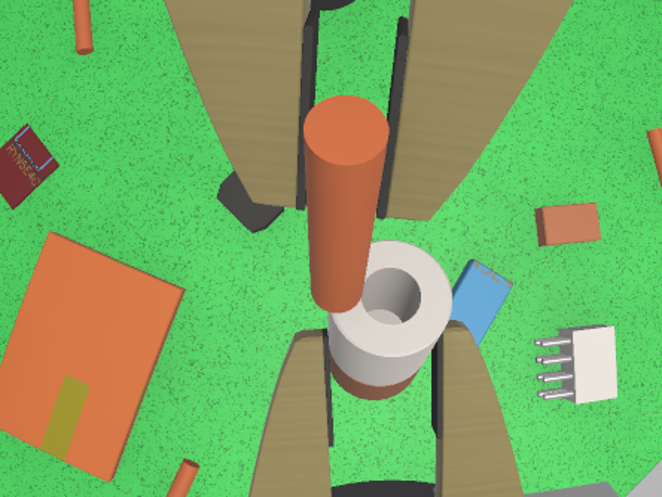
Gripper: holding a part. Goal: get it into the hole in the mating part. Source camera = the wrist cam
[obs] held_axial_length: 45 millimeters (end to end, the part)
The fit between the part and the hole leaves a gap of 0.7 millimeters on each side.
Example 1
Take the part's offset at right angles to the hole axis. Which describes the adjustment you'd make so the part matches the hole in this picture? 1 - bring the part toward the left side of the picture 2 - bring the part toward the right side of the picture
2
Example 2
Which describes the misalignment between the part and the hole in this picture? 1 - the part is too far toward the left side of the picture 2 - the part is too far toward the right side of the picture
1
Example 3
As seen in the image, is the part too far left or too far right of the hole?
Too far left
